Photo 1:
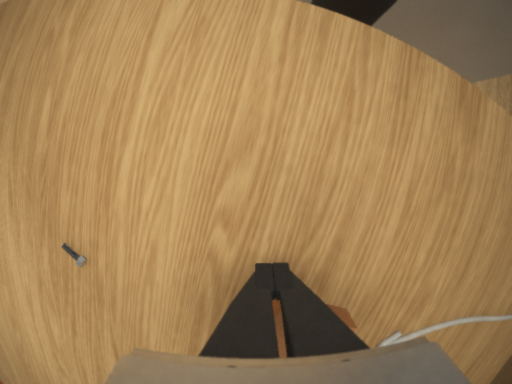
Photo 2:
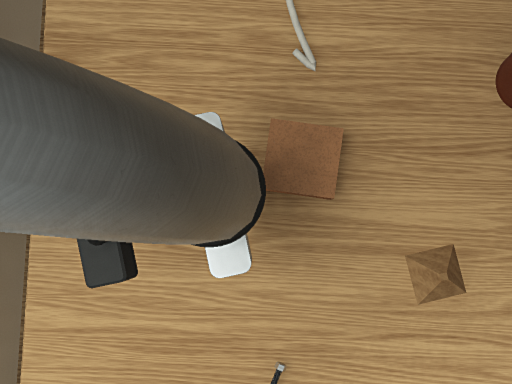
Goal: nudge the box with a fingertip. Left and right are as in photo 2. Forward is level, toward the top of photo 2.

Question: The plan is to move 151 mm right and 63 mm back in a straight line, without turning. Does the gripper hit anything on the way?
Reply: No.
